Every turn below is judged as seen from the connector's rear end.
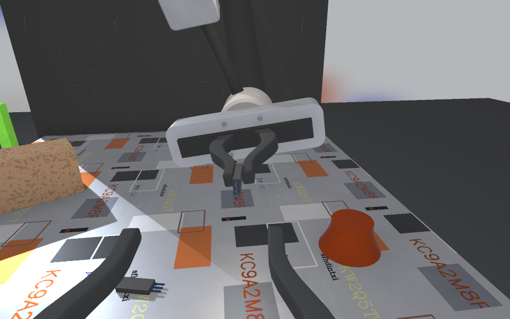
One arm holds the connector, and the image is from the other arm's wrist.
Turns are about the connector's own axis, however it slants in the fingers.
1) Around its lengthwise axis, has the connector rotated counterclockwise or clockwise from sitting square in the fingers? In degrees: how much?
9° counterclockwise
